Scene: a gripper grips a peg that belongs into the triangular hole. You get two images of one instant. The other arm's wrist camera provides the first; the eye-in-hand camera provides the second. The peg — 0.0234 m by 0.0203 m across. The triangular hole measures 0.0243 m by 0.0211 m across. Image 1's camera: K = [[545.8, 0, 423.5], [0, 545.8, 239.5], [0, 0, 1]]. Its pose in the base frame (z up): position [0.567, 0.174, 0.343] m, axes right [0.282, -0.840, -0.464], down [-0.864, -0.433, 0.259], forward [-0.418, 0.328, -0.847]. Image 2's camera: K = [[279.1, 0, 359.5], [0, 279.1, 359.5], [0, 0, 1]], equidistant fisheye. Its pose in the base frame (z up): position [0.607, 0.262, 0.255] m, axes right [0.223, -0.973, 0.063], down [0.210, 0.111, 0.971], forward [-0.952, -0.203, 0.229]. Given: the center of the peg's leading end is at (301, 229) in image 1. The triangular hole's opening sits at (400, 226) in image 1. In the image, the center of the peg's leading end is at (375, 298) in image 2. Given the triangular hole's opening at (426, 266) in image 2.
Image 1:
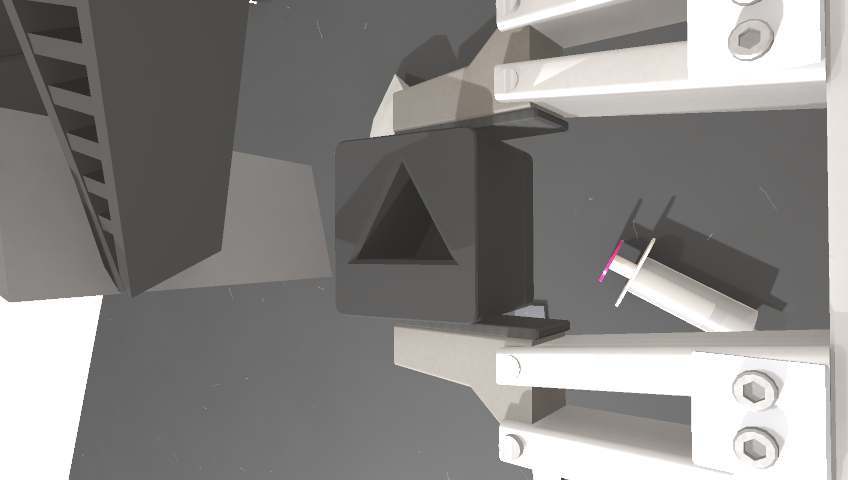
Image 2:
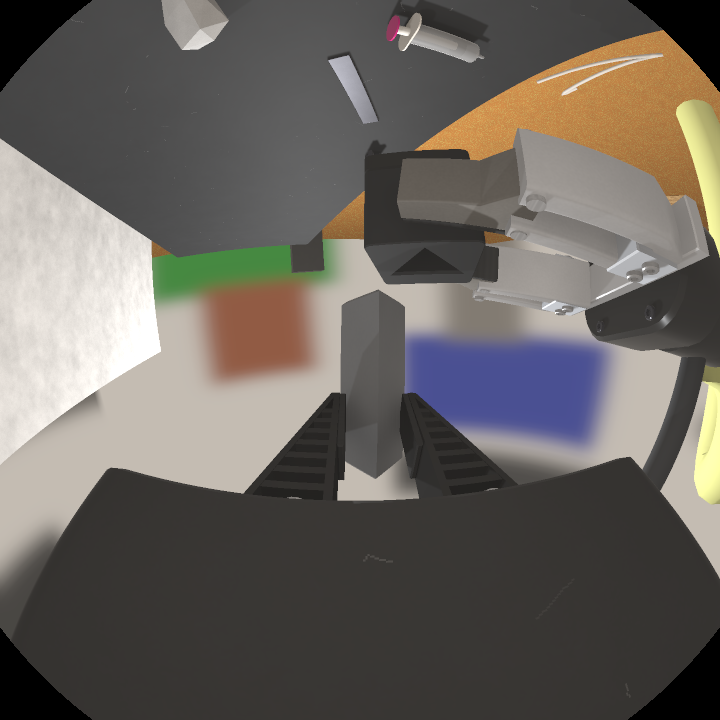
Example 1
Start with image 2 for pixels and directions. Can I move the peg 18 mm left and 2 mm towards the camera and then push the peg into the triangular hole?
Not yet. That move goes the wrong way. Roll the peg 16.6° counterclockwise, as seen from its back end. Move the peg 18 mm right and 2 mm towards the camera. Then slide it straight in.
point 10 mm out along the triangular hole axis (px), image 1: (373, 225)
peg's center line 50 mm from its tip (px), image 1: (40, 219)
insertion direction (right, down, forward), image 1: [0.49, 0.01, 0.87]
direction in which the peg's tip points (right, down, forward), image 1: [0.49, 0.01, 0.87]
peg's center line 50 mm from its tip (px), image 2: (373, 443)
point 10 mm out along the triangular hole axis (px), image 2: (427, 294)
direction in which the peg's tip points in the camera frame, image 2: [0.01, -1.00, 0.03]
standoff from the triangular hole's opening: 11 mm
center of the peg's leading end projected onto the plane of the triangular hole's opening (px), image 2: (375, 269)
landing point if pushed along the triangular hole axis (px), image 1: (332, 230)
